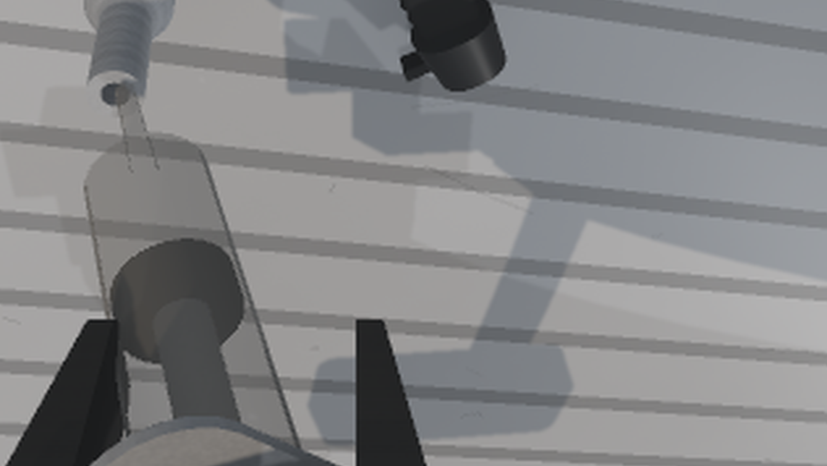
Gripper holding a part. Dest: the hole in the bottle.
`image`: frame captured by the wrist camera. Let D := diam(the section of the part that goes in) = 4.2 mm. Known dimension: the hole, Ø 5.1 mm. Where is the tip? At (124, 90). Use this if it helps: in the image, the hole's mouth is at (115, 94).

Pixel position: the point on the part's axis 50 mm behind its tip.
(179, 307)
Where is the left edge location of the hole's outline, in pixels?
(100, 92)
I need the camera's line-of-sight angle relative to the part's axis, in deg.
36 degrees
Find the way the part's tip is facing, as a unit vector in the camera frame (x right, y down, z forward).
[-0.32, -0.52, 0.79]
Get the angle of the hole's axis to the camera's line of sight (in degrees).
38 degrees
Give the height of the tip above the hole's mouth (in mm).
1.3 mm
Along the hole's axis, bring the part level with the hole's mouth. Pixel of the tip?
(125, 85)
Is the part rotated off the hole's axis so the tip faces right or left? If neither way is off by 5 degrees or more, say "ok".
Left
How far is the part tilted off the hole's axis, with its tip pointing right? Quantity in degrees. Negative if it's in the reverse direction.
-13
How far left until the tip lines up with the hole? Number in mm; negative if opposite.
+1.5
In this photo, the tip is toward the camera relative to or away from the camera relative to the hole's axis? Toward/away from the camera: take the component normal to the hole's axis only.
Toward
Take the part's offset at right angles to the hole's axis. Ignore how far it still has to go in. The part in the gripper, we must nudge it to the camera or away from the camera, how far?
Away from the camera, 2.2 mm.
